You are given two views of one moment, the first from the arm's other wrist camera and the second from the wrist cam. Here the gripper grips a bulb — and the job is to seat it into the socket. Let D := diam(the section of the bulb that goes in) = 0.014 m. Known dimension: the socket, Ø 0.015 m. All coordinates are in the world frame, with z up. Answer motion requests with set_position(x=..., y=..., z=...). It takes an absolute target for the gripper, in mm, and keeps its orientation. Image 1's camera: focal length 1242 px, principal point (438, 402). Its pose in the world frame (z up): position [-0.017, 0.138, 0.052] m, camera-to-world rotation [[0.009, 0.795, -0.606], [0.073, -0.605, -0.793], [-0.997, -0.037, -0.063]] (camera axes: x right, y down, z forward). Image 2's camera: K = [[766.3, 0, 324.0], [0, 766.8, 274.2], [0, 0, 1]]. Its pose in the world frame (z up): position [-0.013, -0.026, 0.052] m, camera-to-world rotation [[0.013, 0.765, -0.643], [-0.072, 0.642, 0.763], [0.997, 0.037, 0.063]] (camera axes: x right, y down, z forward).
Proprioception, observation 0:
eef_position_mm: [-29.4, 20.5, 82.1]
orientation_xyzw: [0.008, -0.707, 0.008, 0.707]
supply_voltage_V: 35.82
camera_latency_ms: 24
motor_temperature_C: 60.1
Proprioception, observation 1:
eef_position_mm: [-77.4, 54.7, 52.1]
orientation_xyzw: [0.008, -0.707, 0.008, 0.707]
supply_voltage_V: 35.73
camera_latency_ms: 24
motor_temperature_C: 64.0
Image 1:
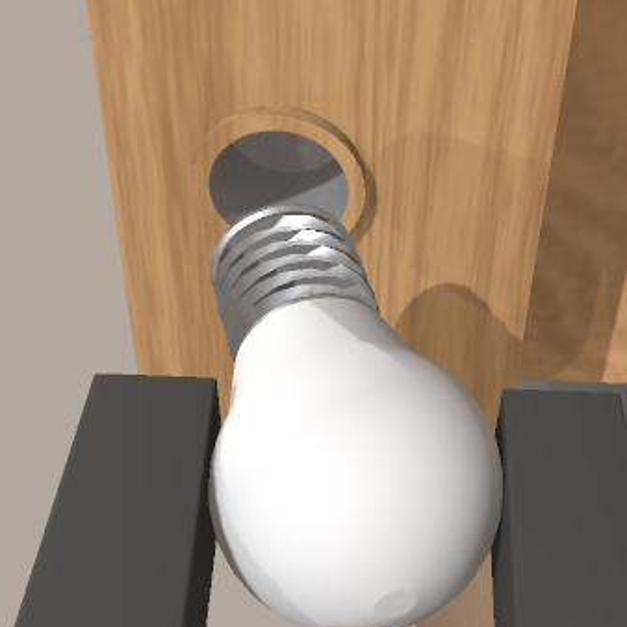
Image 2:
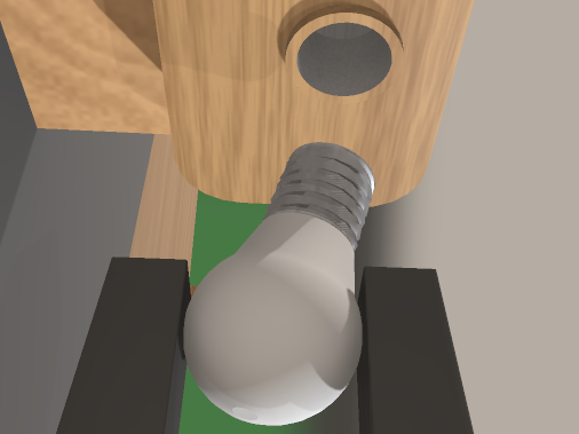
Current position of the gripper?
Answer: [-77.4, 54.7, 52.1]
